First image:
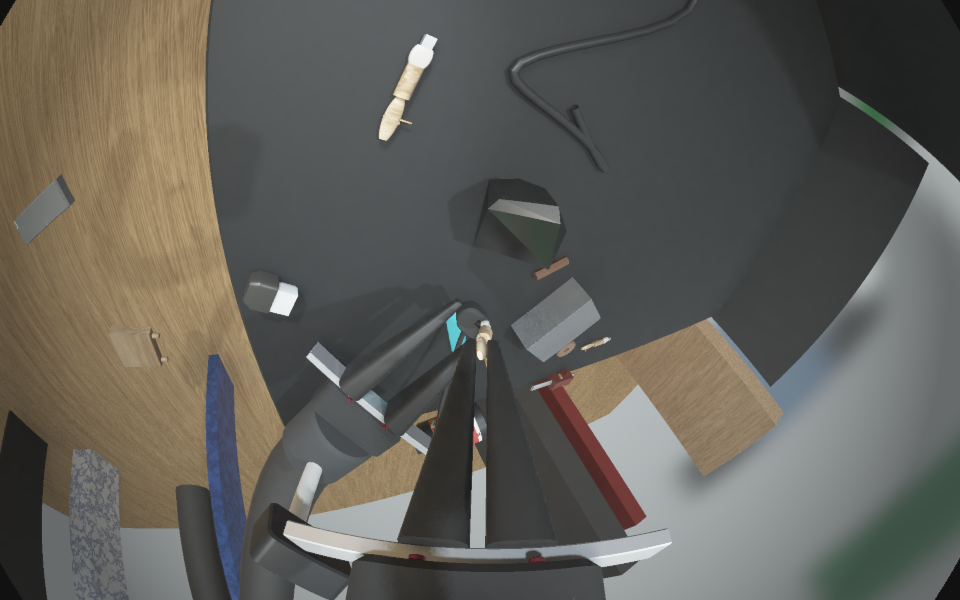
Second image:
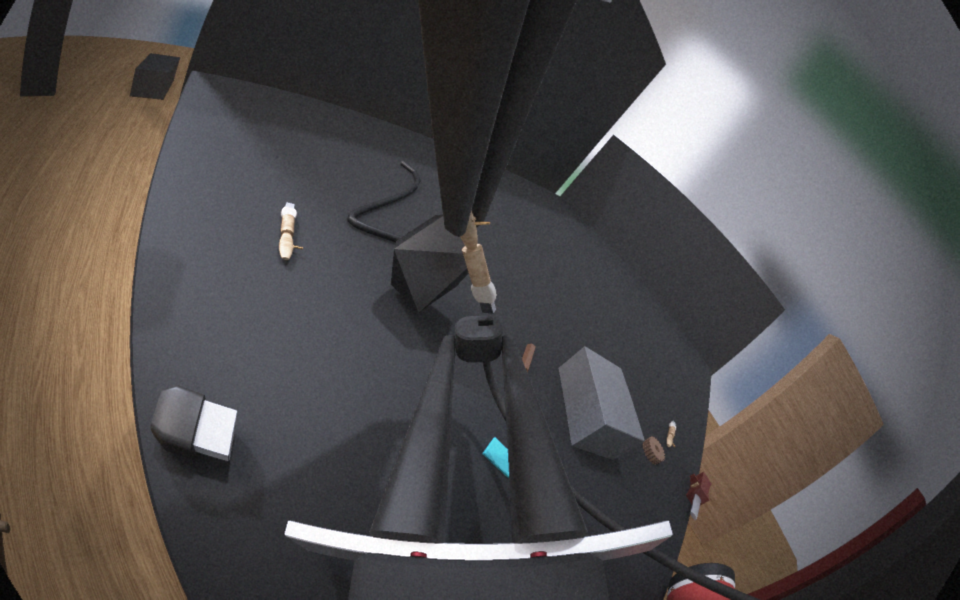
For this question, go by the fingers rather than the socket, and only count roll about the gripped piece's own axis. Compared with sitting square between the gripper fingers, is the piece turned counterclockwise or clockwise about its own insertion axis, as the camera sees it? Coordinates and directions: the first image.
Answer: Counterclockwise
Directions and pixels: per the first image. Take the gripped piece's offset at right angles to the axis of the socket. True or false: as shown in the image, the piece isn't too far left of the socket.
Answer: True
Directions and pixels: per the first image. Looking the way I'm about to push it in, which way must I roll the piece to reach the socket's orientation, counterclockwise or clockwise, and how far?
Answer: Counterclockwise, 28°.
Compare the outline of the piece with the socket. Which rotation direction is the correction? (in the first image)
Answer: Counterclockwise
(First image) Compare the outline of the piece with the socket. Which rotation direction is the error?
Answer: Clockwise
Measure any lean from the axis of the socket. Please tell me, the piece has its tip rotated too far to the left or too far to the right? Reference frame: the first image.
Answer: Too far to the right.
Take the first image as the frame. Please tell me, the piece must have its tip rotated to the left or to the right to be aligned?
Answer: To the left.
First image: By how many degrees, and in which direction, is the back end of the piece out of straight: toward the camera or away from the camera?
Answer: 12°, toward the camera
